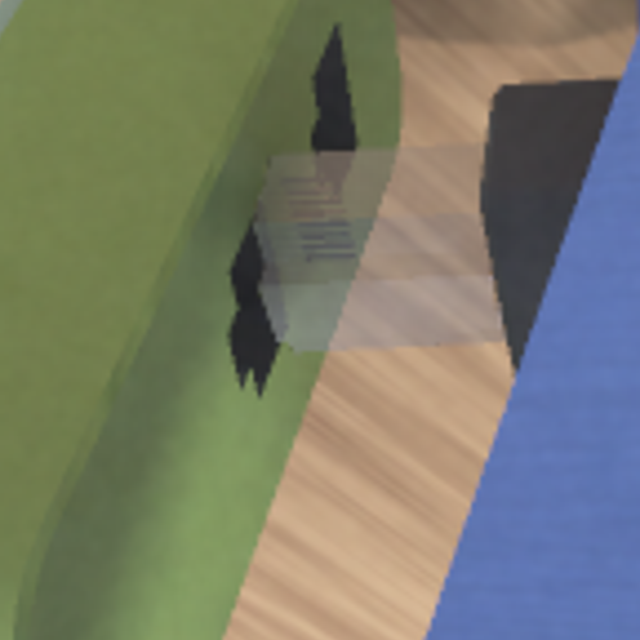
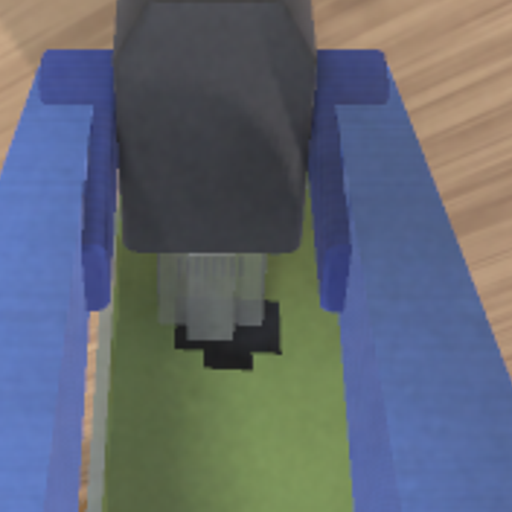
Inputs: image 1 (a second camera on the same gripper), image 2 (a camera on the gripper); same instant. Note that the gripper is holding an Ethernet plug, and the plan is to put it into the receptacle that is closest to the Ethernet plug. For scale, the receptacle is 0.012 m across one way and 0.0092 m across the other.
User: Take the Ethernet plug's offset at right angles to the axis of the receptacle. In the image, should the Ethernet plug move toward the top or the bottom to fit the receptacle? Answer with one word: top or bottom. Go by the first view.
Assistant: bottom
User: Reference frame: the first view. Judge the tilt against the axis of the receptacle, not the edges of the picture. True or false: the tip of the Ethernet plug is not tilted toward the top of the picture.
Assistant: True
